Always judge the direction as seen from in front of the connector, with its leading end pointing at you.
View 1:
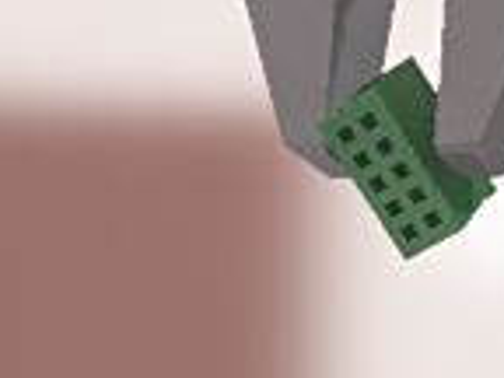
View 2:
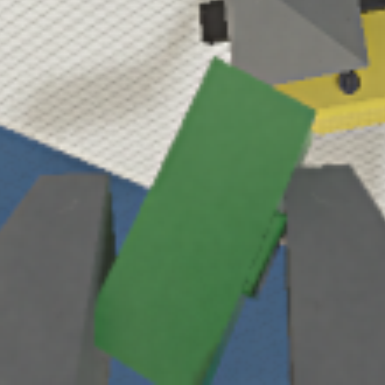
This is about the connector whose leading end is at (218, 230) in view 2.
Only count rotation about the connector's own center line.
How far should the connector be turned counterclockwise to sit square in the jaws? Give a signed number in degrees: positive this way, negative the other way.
-28
